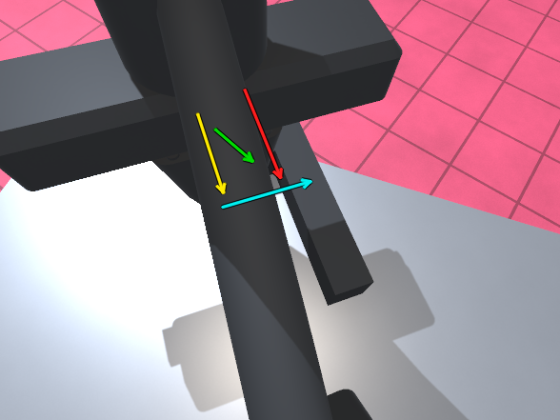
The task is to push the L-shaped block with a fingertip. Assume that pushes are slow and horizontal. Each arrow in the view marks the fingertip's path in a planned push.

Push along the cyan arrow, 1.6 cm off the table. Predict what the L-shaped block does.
It slides along with almost no turn.
